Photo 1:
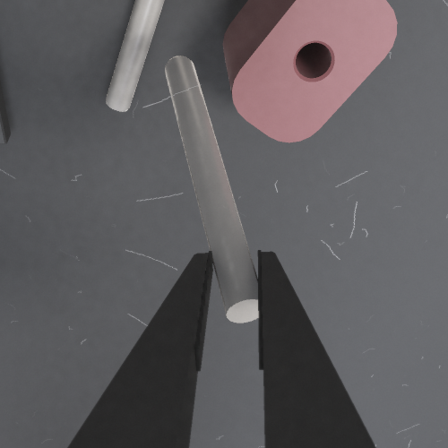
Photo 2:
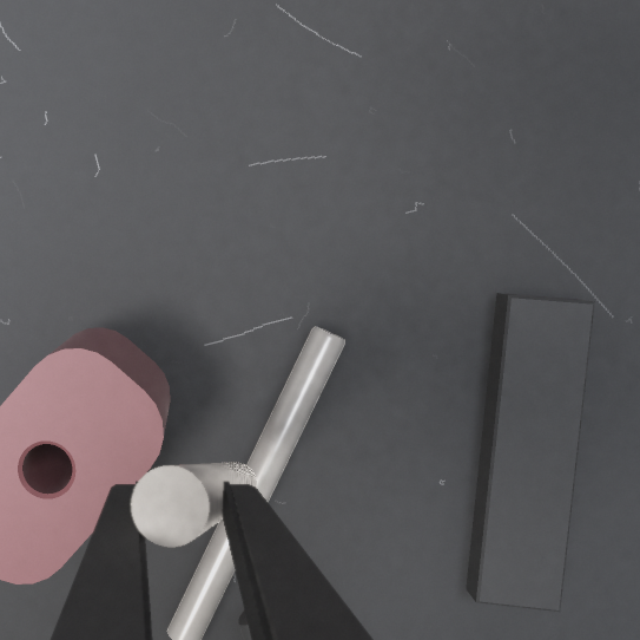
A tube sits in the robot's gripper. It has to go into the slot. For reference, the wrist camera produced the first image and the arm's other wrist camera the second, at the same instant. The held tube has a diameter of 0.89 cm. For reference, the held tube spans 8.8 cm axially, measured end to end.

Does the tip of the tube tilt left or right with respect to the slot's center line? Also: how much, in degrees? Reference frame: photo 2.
right, 10°
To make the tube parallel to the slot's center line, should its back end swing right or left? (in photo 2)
right
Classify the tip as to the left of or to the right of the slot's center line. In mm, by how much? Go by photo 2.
right, 40 mm
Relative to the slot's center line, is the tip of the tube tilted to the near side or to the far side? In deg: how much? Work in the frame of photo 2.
far side, 12°
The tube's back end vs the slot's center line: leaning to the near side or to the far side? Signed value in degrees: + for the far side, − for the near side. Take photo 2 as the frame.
-12
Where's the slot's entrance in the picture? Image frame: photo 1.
(314, 61)
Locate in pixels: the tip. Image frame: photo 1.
(179, 67)
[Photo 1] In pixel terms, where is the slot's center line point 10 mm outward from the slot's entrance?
(320, 74)
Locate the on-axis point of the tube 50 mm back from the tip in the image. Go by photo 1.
(212, 187)
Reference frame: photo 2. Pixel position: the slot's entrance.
(46, 470)
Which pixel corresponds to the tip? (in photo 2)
(235, 483)
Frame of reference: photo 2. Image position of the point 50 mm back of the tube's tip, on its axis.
(208, 492)
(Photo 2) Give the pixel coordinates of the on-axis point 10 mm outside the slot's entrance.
(37, 483)
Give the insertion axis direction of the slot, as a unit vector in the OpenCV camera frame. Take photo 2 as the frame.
[0.10, -0.06, 0.99]
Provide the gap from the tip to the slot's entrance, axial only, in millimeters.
1 mm
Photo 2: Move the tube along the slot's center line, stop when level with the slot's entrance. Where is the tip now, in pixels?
(235, 481)
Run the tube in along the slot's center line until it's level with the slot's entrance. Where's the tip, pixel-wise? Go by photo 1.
(179, 65)
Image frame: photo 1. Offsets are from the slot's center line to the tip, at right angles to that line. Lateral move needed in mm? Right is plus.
39 mm
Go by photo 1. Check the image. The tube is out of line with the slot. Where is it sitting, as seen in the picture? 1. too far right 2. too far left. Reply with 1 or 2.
2
